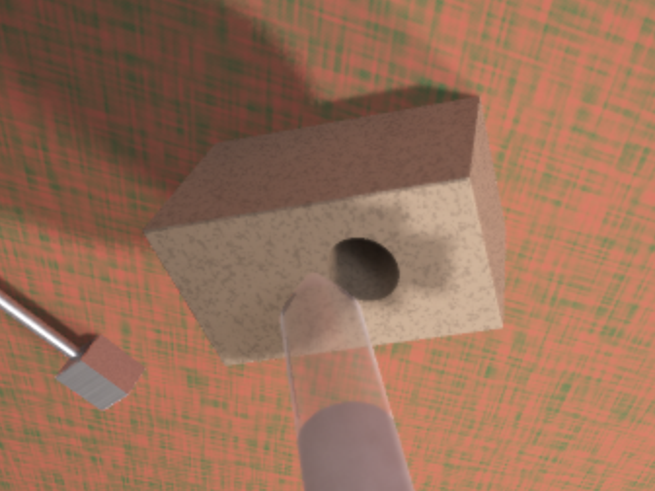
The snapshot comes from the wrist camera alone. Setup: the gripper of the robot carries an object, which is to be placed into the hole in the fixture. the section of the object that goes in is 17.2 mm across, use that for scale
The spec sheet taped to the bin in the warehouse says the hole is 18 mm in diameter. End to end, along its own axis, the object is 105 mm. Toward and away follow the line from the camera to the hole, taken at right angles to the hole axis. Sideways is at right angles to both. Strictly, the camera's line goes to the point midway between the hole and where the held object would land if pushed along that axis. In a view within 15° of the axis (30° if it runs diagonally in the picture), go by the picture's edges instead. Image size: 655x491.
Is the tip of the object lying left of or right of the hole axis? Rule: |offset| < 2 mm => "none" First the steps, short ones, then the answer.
Tip at [313, 280], hole at [363, 270]
Gap along the axis ≈ 12.8 mm
Pushed straight in, it lands at [325, 252]
Its miss has a component of 41.5 px left
Scale that way ≈ 4.27 px/mm
Offset = 41.5 / 4.27 = 9.7 mm
So: Left
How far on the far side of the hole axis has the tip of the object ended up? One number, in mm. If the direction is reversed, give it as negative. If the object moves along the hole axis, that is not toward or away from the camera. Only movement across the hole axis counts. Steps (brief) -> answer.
Tip at [313, 280], hole at [363, 270]
Gap along the axis ≈ 12.8 mm
Pushed straight in, it lands at [325, 252]
Its miss has a component of 1.9 px toward the camera
Scale that way ≈ 3.41 px/mm
Offset = 1.9 / 3.41 = 0.6 mm
So: -0.6
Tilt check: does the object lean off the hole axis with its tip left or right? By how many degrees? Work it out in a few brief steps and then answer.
Tip at [313, 280]
50 mm back along its center line: [346, 429]
If it were straight, that would be at [250, 433]
The difference has a component of 88.1 px right
At about 5.86 px/mm, that's 88.1 / 5.86 = 15.0 mm
Its tail end leans asin(15.0 / 50) = 17° that way, so its tip points left
So: Left, 17 degrees
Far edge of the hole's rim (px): [352, 297]
